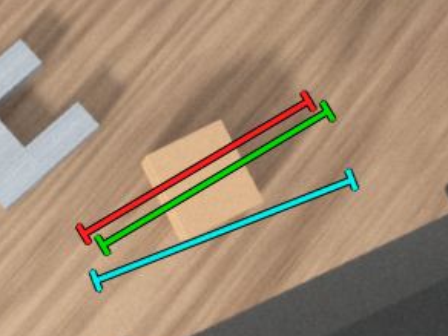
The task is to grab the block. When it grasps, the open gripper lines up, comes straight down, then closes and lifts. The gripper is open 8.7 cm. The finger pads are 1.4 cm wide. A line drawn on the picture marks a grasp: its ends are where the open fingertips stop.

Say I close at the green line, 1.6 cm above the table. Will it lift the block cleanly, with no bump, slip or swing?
Yes.
